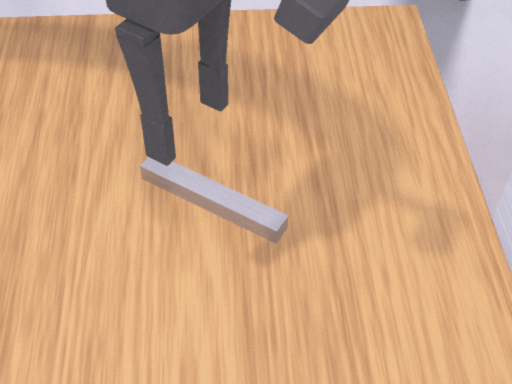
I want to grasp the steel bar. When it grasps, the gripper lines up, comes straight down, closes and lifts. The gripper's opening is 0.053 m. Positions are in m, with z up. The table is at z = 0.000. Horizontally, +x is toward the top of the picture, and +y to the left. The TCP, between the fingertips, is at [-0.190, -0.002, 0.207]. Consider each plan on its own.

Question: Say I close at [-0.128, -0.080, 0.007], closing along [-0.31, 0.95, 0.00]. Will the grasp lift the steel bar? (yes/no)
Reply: no

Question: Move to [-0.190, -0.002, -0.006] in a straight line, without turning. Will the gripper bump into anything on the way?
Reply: Yes.

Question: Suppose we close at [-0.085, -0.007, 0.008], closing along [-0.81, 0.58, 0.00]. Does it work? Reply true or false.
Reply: true
